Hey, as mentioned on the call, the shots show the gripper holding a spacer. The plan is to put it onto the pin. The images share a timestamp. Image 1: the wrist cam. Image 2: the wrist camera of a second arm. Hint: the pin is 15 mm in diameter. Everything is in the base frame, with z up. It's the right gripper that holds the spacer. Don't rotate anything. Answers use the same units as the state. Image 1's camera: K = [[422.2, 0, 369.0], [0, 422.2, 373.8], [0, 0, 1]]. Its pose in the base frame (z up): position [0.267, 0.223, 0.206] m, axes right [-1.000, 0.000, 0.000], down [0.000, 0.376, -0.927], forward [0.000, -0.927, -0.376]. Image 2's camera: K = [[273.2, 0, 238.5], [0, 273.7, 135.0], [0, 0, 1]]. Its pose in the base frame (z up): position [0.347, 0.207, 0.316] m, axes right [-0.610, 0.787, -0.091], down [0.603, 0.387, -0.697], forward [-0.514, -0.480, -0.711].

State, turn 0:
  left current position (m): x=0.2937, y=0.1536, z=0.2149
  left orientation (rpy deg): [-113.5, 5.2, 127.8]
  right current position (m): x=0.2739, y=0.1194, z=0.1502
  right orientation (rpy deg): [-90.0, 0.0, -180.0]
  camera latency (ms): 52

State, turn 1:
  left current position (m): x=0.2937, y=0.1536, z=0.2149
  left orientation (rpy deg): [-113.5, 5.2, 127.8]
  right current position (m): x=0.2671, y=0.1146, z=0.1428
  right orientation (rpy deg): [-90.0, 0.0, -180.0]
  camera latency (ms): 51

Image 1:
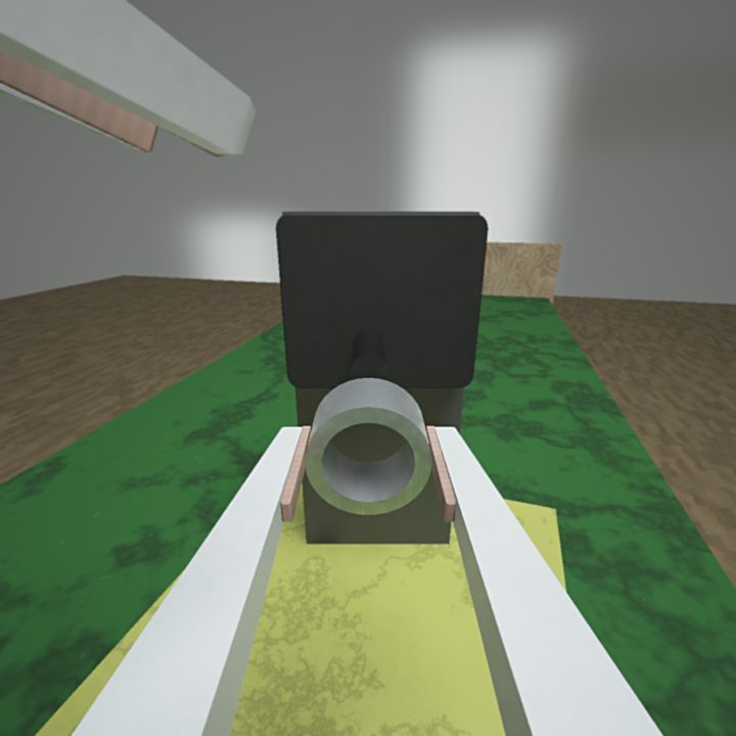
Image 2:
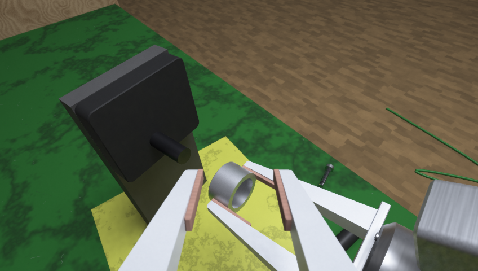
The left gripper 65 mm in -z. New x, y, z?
x=0.2937, y=0.1536, z=0.1499

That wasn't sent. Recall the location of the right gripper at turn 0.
x=0.2739, y=0.1194, z=0.1502
